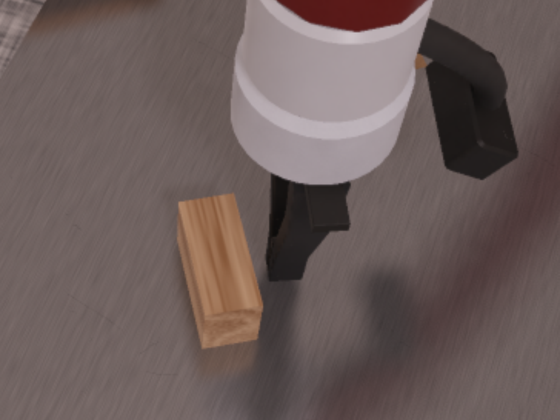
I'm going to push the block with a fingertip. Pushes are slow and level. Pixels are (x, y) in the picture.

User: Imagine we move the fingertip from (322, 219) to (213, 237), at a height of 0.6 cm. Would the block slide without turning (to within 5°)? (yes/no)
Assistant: no
